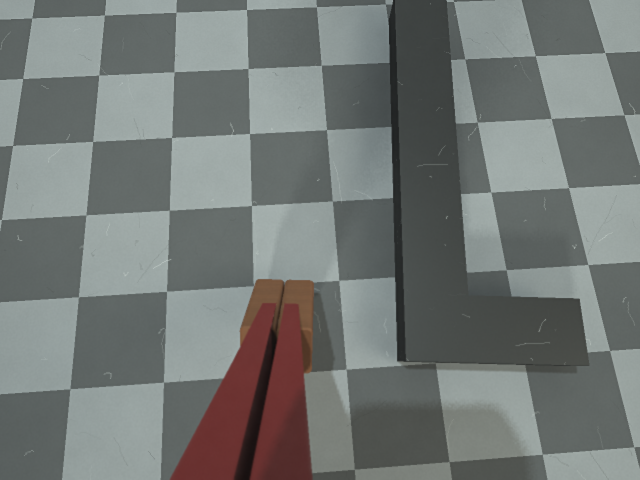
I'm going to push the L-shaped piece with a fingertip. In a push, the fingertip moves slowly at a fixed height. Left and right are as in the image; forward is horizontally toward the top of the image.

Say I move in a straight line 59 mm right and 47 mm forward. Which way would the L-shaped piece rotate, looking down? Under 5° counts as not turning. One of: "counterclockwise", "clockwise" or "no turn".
no turn
